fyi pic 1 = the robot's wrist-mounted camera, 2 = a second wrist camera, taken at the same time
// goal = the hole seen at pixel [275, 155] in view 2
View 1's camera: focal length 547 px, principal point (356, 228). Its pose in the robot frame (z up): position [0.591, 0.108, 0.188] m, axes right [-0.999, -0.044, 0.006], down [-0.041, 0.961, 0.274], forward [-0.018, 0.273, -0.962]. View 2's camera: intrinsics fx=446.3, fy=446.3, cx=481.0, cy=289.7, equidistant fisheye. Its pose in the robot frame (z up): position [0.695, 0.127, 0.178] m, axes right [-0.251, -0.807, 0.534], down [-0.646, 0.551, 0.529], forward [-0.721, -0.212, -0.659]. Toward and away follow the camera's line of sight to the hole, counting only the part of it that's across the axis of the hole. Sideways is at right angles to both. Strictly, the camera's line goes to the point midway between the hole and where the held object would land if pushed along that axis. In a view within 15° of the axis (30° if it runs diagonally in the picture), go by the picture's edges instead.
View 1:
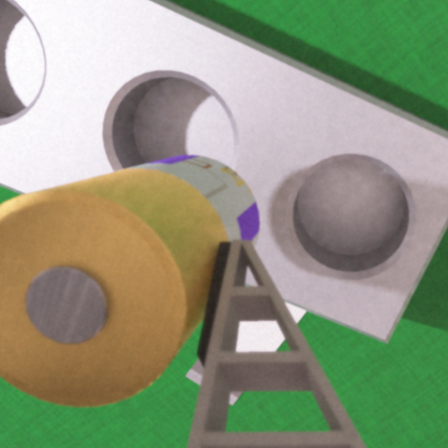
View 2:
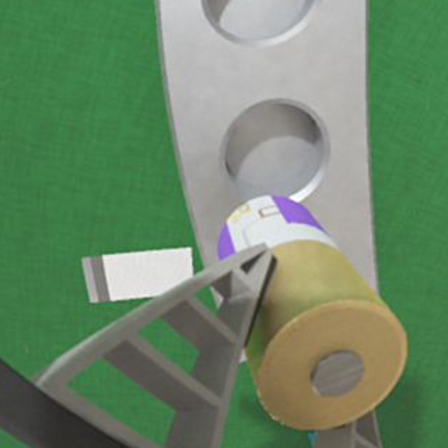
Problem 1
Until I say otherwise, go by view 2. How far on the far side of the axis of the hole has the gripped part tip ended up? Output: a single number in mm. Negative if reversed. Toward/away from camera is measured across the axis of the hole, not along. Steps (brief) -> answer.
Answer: View 2: tip at (269, 246), hole at (275, 155)
View 1: tip at (194, 220), hole at (170, 140)
Let g be the gap along the axis, d the offset away from view 2's camera, and s the offset to the right in view 2
s ≈ -13.3 mm
In view 2 it looks 23.0 mm out along the axis: 0.32 g + 0.94 d + 0.12 s = 23.0
In view 1 it looks 2.7 mm out along the axis: 0.33 g - 0.8 d - 0.5 s = 2.7
Solving: g = 28.2 mm, d = 16.6 mm
Final answer: +16.6
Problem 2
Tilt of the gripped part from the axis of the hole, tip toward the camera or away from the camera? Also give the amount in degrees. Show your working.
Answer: Tip at (269, 246)
50 mm back along its center line: (318, 341)
If it were straight, that would be at (308, 351)
The difference has a component of 4.0 px toward the camera
At about 3.41 px/mm, that's 4.0 / 3.41 = 1.2 mm
Its back end leans asin(1.2 / 50) = 1° that way, so its tip points away from the camera
Final answer: away, 1 deg
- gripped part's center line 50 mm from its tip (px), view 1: (104, 280)
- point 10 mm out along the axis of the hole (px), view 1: (159, 145)
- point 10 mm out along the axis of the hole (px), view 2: (280, 163)
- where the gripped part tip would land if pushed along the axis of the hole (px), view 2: (257, 211)
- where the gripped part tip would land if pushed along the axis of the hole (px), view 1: (220, 196)
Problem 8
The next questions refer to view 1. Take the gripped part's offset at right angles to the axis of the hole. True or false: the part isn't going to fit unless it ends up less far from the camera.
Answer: False
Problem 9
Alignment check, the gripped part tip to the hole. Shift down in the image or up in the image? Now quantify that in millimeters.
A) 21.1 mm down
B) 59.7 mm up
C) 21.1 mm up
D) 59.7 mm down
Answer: C
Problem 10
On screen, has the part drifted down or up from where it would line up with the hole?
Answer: Down
